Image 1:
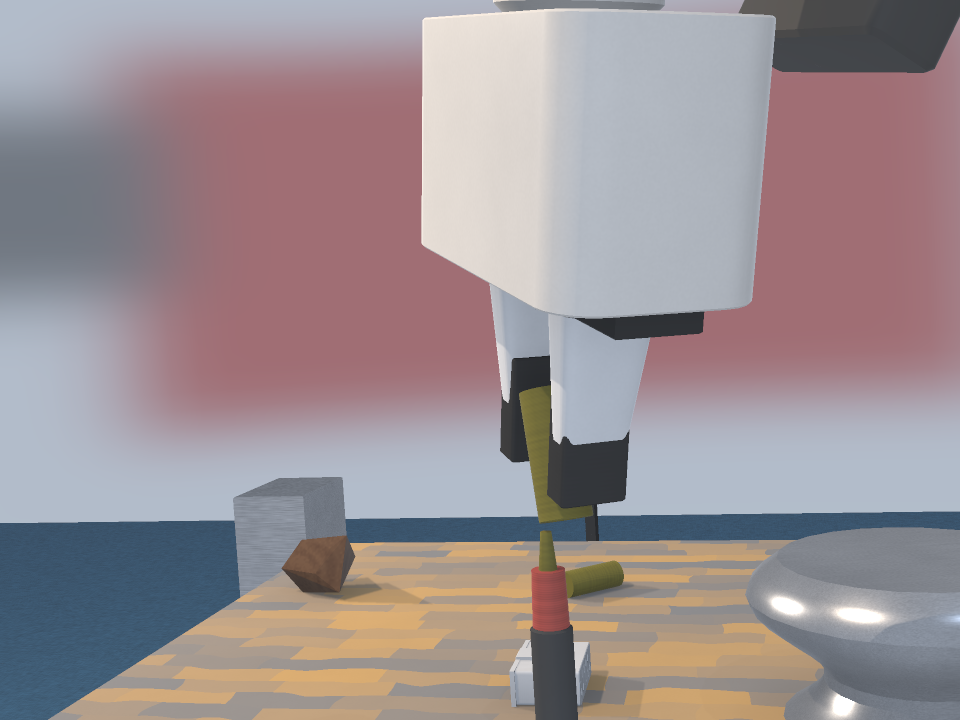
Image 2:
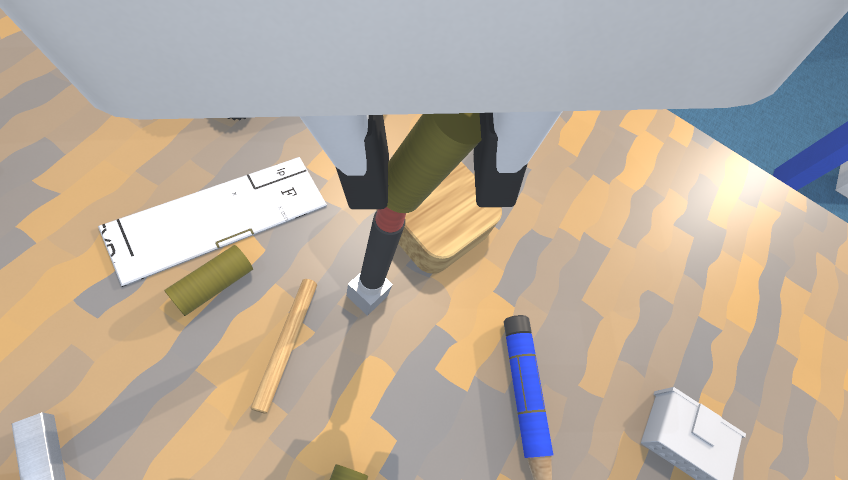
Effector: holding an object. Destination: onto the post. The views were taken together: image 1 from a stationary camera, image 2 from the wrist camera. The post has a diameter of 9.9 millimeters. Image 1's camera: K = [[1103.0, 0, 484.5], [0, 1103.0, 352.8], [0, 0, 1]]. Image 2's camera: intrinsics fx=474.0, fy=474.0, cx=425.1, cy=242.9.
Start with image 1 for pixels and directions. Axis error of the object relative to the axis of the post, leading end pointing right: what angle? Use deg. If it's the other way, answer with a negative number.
5.8
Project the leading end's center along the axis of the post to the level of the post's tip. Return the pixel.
[566, 529]
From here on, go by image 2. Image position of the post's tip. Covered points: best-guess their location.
[401, 180]
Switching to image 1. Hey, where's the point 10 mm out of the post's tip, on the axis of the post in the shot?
[543, 494]
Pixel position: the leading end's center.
[566, 519]
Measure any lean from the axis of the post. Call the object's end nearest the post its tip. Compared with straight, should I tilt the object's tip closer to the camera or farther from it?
Farther from the camera.
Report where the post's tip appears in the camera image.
[545, 531]
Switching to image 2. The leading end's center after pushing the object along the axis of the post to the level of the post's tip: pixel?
[397, 195]
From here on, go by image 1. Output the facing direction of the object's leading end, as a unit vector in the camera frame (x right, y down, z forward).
[0.15, 0.97, -0.18]
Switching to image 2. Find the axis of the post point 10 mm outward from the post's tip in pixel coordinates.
[407, 160]
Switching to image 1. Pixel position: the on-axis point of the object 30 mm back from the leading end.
[548, 408]
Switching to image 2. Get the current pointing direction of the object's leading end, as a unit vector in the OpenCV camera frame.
[-0.44, 0.39, 0.81]
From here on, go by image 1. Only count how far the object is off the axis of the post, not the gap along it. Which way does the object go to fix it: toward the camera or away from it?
Toward the camera, 1.1 mm.
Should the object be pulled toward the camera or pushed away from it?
pulled
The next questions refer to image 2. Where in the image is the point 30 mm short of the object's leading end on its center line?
[448, 130]
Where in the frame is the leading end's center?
[398, 191]
